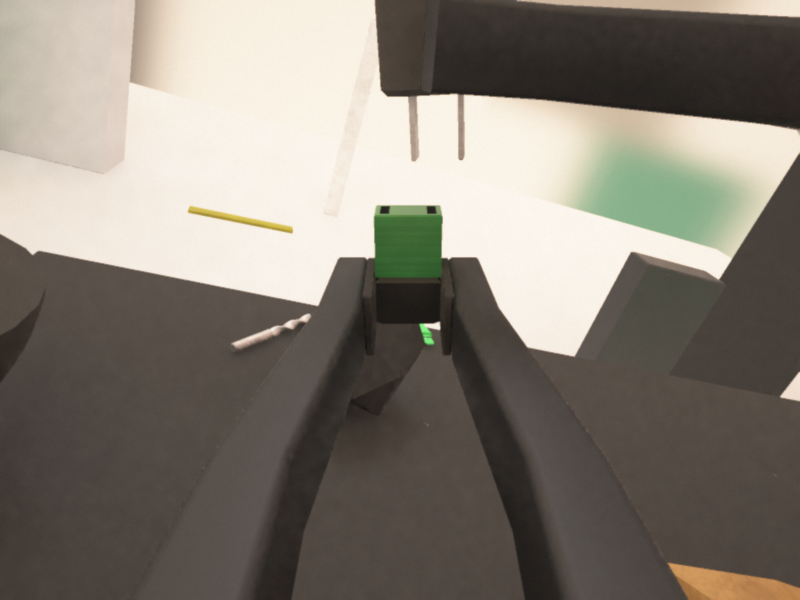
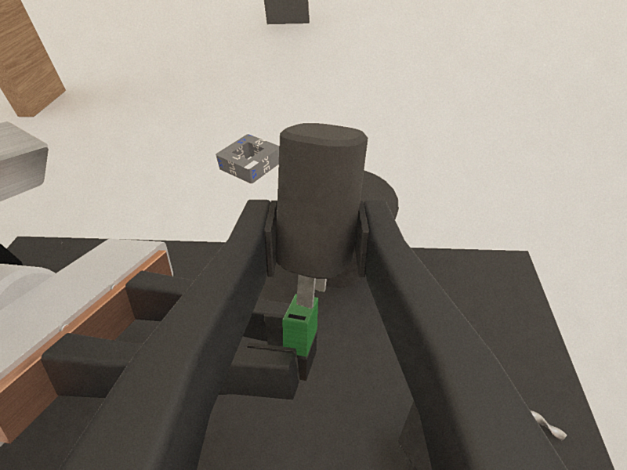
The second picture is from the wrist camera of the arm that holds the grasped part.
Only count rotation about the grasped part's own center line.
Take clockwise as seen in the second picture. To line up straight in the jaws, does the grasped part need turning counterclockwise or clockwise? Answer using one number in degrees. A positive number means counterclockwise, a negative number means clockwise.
+22
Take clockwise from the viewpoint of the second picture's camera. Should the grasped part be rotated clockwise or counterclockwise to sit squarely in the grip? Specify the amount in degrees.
22° counterclockwise
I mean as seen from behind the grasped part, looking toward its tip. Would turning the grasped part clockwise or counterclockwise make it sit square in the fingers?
Counterclockwise
